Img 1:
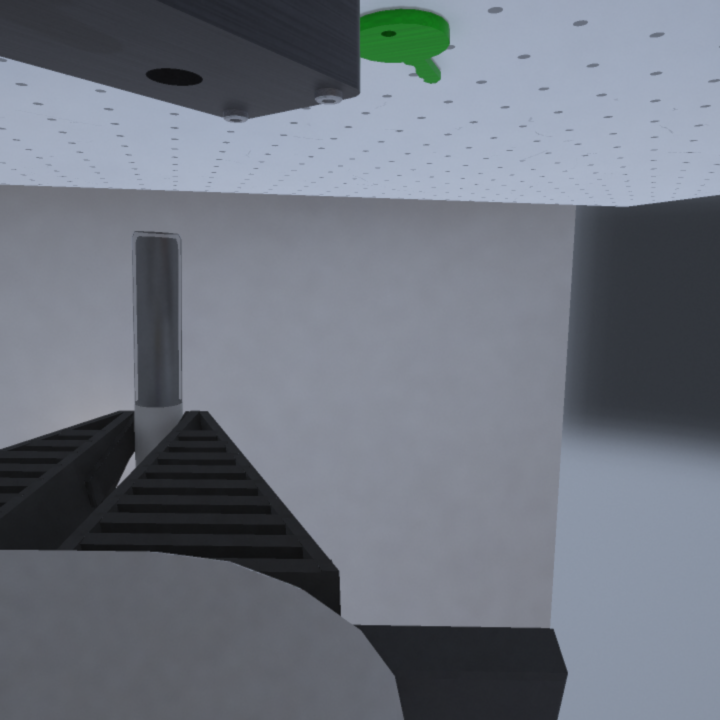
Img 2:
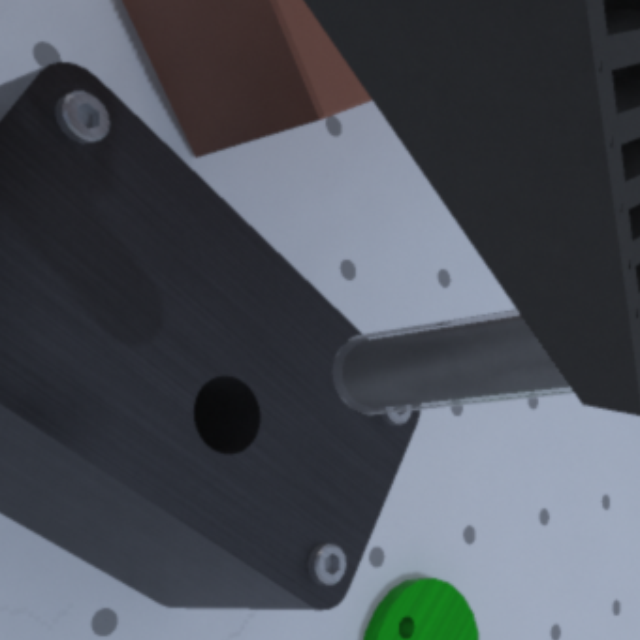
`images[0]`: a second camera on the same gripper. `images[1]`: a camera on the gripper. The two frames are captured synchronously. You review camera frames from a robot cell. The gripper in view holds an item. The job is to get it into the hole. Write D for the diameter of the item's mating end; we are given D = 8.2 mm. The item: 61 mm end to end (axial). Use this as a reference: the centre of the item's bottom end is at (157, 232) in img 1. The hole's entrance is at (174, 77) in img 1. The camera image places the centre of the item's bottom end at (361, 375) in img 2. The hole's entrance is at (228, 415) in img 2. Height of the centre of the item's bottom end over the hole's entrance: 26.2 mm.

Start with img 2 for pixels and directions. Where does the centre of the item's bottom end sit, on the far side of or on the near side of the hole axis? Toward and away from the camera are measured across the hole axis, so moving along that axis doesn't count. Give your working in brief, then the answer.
Img 2: tip at (361, 375), hole at (228, 415)
Img 1: tip at (157, 232), hole at (174, 77)
Let g be the gap along the axis, d the offset away from img 2's camera, and s the offset downward in img 2
s ≈ -2.5 mm
In img 2 it looks 13.0 mm out along the axis: 0.62 g + 0.78 d + 0.01 s = 13.0
In img 1 it looks 24.5 mm out along the axis: 0.96 g - 0.01 d + 0.28 s = 24.5
Solving: g = 26.2 mm, d = -4.1 mm
=> Near side

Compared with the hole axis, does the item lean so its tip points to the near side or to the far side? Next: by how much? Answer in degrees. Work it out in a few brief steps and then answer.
Tip at (361, 375)
20 mm back along its center line: (511, 355)
If it were straight, that would be at (518, 354)
The difference has a component of 6.4 px to the near side
At about 6.5 px/mm, that's 6.4 / 6.5 = 1.0 mm
Its tail end leans asin(1.0 / 20) = 3° that way, so its tip points to the far side
=> 3 deg to the far side

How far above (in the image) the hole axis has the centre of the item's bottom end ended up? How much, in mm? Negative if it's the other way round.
2.5

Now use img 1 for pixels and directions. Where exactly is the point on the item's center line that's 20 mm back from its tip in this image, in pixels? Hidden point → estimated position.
(158, 346)

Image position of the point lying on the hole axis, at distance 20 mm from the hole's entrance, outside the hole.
(181, 197)

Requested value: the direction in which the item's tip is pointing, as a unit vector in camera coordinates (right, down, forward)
[0.05, -0.99, -0.16]

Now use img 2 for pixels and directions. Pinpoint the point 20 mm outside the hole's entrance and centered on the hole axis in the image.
(350, 400)

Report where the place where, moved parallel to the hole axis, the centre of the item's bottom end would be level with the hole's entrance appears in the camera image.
(194, 398)

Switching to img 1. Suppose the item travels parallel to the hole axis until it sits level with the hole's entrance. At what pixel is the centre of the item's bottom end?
(146, 70)
